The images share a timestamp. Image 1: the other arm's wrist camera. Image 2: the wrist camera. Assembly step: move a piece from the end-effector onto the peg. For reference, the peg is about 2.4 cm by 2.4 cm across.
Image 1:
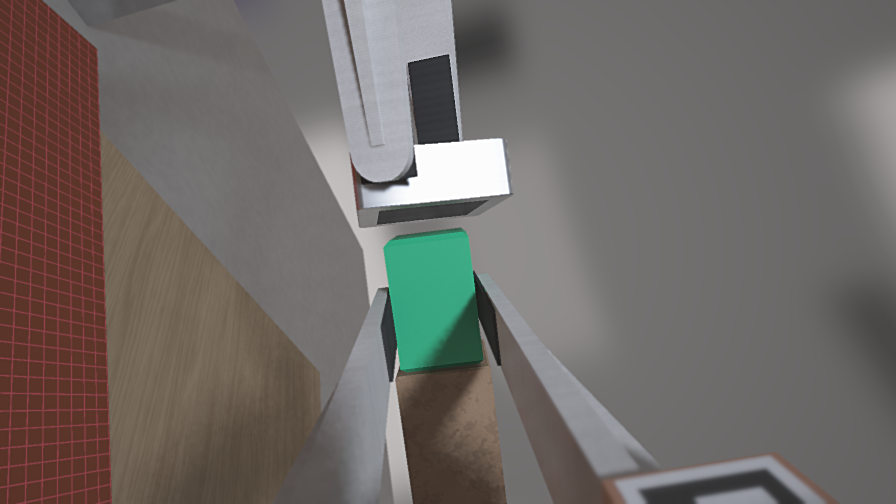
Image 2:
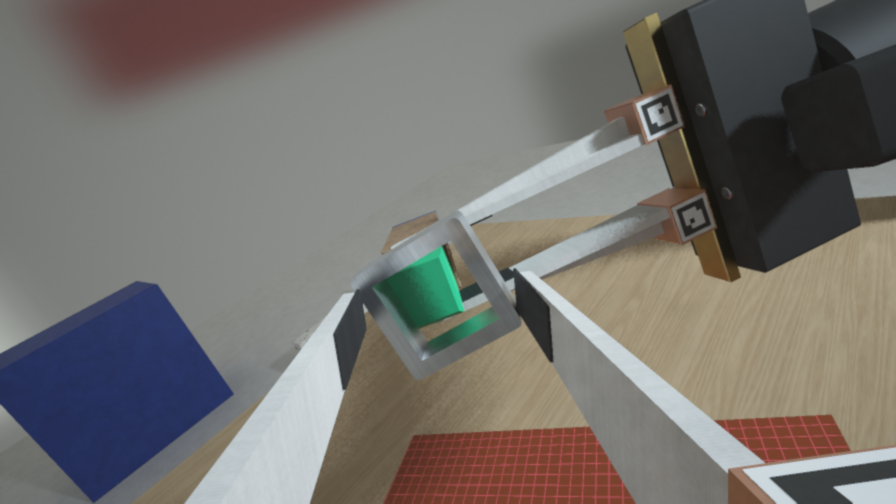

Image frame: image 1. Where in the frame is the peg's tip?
[427, 233]
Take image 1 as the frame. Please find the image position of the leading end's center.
[428, 213]
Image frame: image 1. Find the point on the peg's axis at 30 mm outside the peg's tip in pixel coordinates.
[414, 133]
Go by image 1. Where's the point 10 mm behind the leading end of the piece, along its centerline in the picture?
[423, 178]
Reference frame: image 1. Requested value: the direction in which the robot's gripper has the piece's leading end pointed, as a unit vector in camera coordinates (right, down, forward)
[0.13, 0.99, -0.04]
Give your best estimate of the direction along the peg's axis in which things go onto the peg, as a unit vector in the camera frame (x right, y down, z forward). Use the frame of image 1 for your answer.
[0.12, 0.99, 0.11]
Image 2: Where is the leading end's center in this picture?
[440, 288]
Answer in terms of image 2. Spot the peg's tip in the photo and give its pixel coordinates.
[421, 294]
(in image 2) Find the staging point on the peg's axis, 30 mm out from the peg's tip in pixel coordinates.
[421, 323]
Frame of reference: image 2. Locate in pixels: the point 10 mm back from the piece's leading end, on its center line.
[437, 298]
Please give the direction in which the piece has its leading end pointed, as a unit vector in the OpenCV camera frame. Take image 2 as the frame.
[0.08, -0.24, 0.97]
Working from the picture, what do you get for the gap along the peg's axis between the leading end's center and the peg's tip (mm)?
6
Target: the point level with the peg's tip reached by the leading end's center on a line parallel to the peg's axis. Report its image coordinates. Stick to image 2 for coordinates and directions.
[439, 283]
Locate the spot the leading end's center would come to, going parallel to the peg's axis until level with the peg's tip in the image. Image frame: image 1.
[431, 234]
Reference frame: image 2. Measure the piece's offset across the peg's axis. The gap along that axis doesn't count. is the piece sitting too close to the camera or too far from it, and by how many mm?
too close to the camera, 4 mm
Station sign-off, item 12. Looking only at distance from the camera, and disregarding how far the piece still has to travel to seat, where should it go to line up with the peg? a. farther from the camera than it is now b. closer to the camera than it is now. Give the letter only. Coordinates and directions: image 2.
a
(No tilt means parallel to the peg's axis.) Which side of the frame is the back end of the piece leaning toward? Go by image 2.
Left
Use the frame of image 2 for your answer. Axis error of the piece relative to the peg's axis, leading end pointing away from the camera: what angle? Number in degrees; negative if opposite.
-3
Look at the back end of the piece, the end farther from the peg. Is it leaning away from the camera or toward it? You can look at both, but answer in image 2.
Away
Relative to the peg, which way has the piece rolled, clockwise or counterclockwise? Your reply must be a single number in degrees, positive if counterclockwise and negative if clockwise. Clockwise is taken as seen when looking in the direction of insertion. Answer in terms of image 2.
11
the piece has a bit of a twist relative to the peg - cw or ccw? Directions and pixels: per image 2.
ccw
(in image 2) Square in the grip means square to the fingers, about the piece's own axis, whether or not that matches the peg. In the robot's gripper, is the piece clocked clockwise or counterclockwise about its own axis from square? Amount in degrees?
26° counterclockwise
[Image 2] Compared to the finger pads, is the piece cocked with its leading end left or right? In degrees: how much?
8° right
